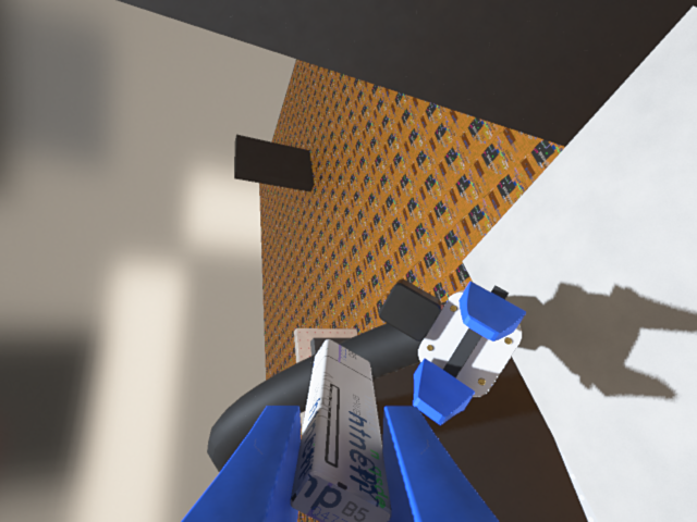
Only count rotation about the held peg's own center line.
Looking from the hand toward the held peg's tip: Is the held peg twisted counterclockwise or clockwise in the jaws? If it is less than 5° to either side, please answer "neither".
Clockwise
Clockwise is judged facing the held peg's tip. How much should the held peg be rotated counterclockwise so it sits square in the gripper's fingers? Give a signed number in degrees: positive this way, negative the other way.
-31
